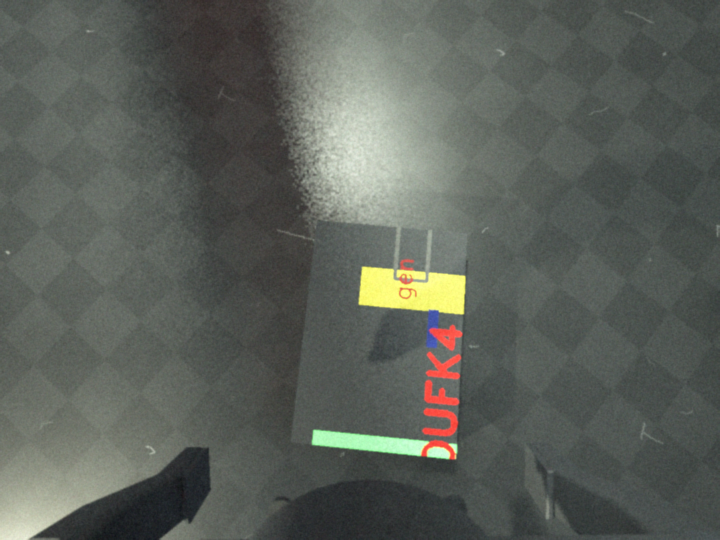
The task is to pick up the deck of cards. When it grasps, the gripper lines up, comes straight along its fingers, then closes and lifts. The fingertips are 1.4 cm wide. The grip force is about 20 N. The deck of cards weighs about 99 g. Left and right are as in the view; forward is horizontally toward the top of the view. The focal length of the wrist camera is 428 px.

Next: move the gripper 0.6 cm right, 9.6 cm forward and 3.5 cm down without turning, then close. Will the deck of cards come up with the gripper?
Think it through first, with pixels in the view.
Open fingertips: [265, 215] and [492, 211]
Their height above the table: 2.4 cm
Way in: clear.
Between the pads: nothing. They close 0.3 cm short of it.
Answer: No
